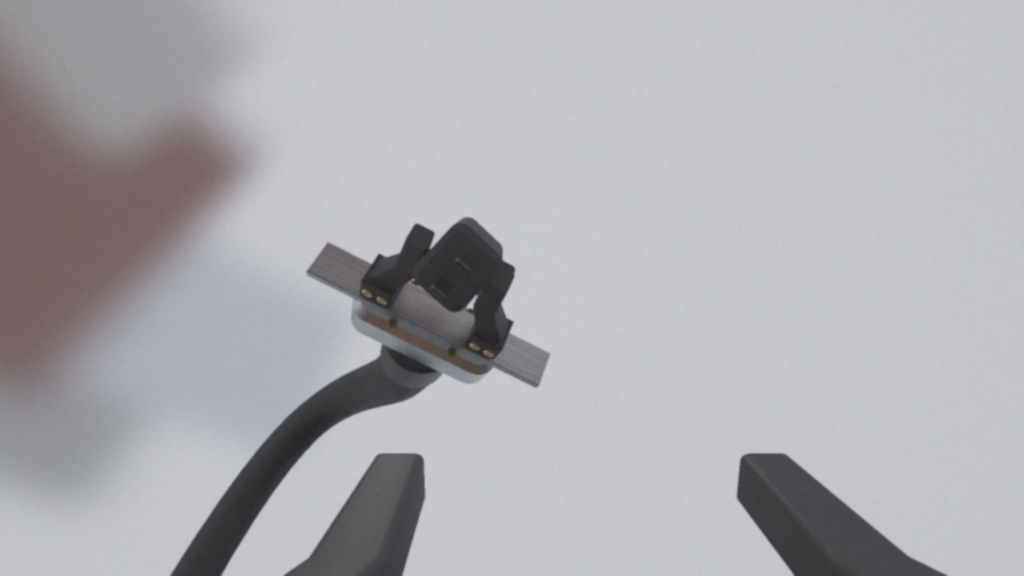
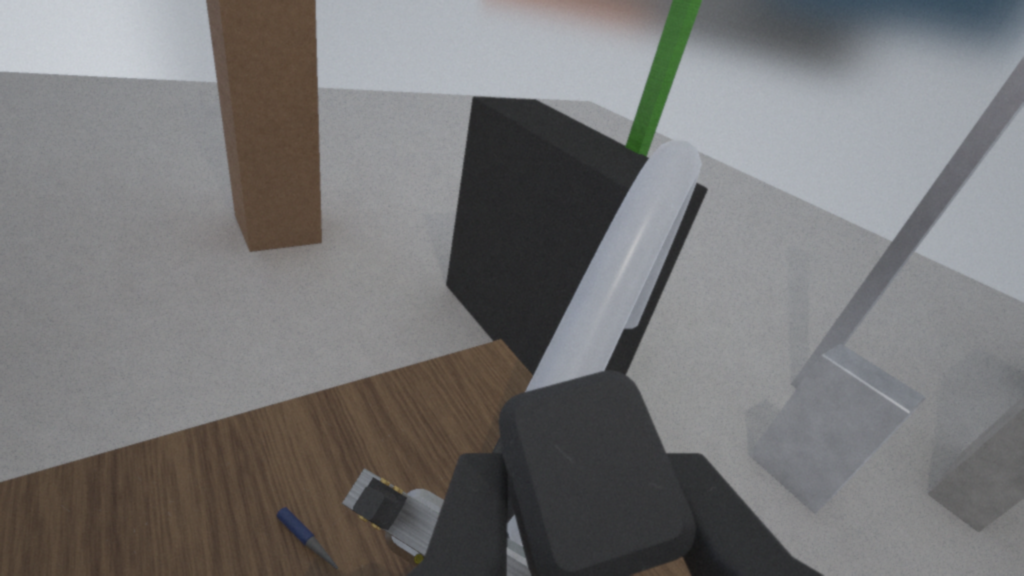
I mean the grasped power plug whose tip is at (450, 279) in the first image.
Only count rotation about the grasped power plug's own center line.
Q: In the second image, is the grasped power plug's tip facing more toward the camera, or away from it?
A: Away
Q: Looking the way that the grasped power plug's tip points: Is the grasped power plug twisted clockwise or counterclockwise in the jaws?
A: Counterclockwise
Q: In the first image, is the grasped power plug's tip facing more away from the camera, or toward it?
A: Toward
